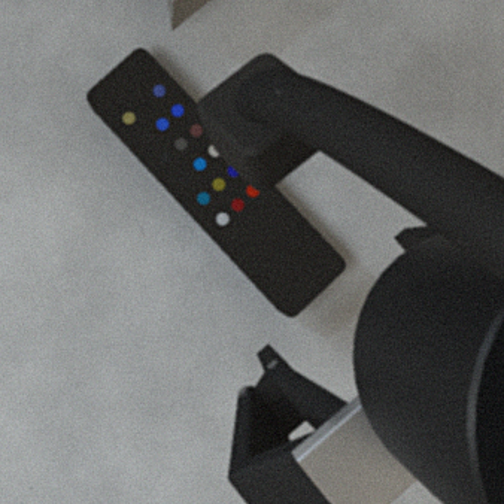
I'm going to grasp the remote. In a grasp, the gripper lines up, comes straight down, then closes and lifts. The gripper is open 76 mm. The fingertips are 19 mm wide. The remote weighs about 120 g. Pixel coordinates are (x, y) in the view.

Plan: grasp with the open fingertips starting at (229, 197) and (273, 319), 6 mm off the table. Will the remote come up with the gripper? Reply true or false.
false
